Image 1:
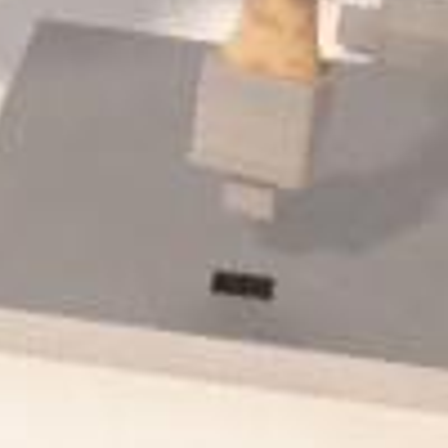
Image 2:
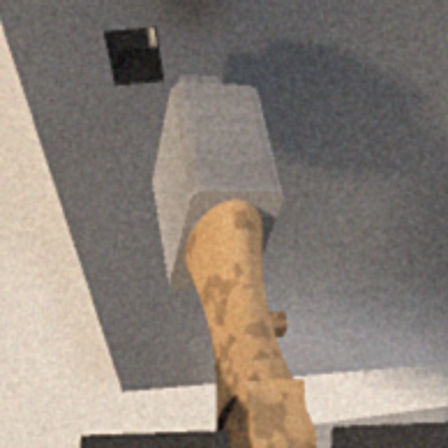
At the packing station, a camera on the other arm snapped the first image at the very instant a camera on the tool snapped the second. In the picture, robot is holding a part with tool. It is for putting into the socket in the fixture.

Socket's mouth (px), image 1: (243, 284)
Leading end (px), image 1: (251, 209)
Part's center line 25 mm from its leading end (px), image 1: (278, 17)
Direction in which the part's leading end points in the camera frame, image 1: [-0.14, 0.94, 0.31]
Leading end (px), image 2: (194, 97)
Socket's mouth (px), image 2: (134, 57)
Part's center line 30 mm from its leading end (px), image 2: (242, 339)
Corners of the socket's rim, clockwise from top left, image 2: (106, 33), (153, 29), (162, 80), (116, 84)
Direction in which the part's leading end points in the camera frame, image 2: [-0.18, -0.87, 0.46]
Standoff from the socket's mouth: 7.0 mm
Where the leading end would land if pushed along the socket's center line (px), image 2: (191, 50)
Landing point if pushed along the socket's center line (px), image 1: (245, 259)

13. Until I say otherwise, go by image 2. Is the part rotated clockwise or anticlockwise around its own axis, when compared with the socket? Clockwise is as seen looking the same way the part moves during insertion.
Clockwise

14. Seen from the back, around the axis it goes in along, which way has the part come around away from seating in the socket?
Clockwise

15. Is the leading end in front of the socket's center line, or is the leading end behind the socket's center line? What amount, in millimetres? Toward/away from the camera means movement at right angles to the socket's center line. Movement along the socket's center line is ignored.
In front, 0.9 mm

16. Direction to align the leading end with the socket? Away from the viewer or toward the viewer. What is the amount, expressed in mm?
Away, 0.9 mm
